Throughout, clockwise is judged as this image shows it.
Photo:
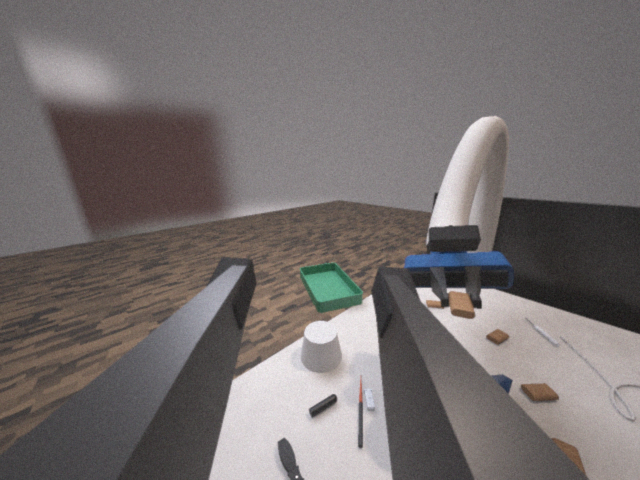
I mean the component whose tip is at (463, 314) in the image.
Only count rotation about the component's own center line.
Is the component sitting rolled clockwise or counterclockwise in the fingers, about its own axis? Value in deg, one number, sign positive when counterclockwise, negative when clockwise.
-11

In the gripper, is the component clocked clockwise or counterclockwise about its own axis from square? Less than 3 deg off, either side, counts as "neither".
Clockwise
